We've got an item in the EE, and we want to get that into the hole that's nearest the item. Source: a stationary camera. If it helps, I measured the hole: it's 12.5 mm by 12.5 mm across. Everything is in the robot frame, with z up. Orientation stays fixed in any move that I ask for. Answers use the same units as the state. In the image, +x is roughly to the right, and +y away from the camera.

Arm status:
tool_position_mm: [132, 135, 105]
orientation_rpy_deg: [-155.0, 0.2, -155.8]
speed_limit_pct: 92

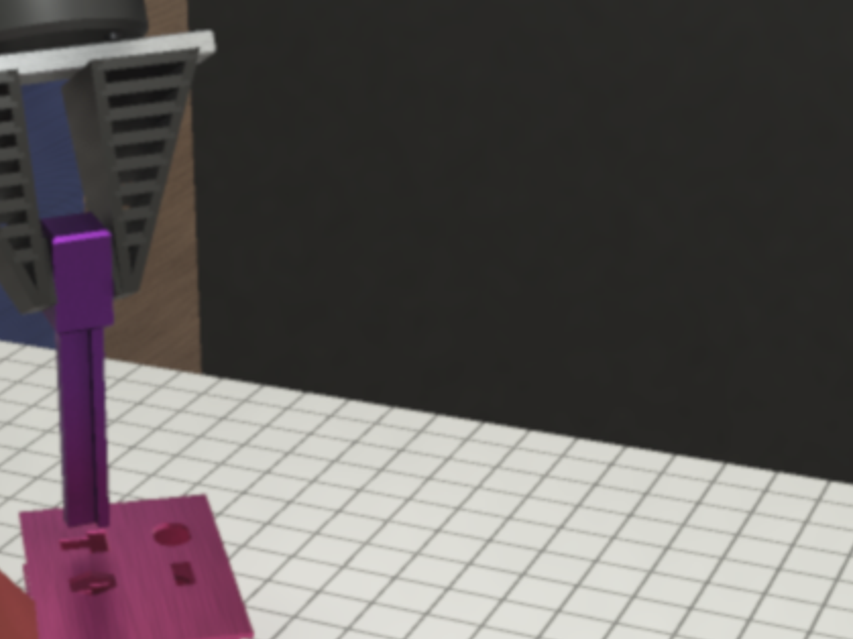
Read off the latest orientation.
[-155.0, 0.2, -155.8]

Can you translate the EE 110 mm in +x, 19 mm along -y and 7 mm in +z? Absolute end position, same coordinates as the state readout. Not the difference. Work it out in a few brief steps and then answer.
Now at [132, 135, 105]
Move by [110, -19, 7]
x: 132 + 110 = 242
y: 135 - 19 = 116
z: 105 + 7 = 112
So: [242, 116, 112]
